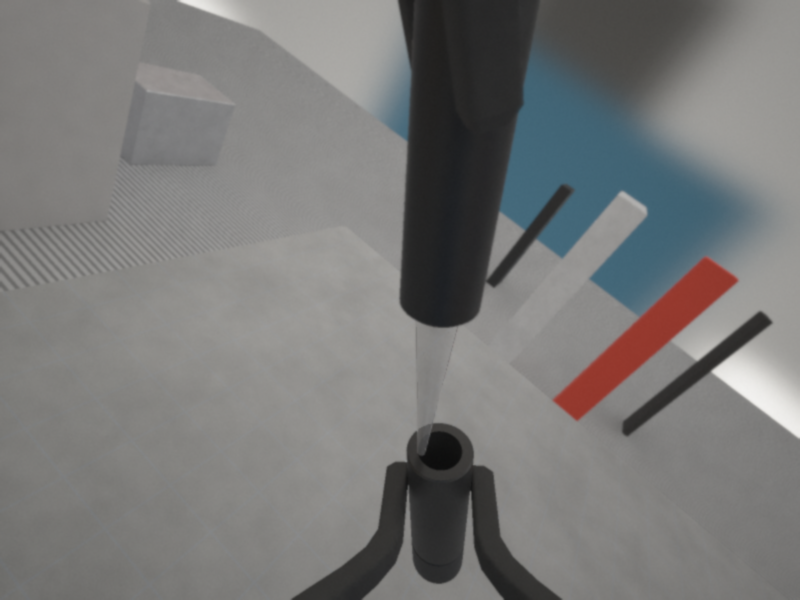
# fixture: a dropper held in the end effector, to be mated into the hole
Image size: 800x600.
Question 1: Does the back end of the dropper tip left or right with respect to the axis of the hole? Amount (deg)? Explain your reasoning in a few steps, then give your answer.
Tip at (421, 452)
50 mm back along its center line: (444, 260)
If it were straight, that would be at (417, 264)
The difference has a component of 27.5 px right
At about 6.57 px/mm, that's 27.5 / 6.57 = 4.2 mm
Its back end leans asin(4.2 / 50) = 5° that way, so its tip points left
Answer: Right, 5°
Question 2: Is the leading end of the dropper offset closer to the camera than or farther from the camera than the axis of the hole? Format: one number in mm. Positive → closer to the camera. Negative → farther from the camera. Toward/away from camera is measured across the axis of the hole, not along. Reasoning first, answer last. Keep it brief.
Tip at (421, 452), hole at (439, 450)
Gap along the axis ≈ 0.6 mm
Pushed straight in, it lands at (421, 454)
Its miss has a component of 4.4 px closer to the camera
Scale that way ≈ 3.99 px/mm
Offset = 4.4 / 3.99 = 1.1 mm
Answer: 1.1
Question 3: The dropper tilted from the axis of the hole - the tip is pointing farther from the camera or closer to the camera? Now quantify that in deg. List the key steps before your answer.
If it were straight, the dropper would be seen about 33° from end-on
It's seen about 34° from end-on
Its back end leans 34 - 33 = 1° farther from the camera, so its tip points closer to the camera
Answer: Closer, 1°
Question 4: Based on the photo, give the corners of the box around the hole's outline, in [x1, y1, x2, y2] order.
[417, 431, 462, 470]
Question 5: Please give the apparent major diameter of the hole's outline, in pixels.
45 px
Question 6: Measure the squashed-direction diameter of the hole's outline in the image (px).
39 px
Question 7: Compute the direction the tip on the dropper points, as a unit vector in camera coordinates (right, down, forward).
[-0.04, 0.80, 0.60]
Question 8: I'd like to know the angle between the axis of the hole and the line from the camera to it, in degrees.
33°
